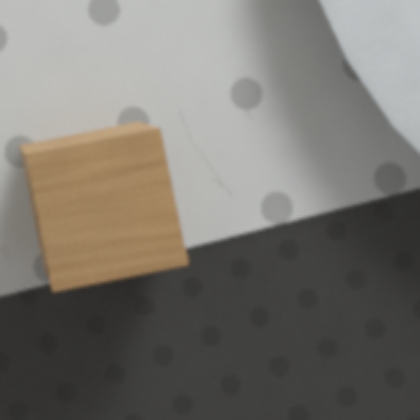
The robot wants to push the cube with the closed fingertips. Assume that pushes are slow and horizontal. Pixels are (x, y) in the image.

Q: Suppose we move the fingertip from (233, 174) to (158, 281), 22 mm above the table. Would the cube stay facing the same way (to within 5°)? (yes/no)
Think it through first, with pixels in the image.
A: In the image, it goes mostly down.
The center of mass is at (98, 201).
The push's line passes right of the center of mass.
Pushing down, right of the center of mass, turns it clockwise.
Answer: no
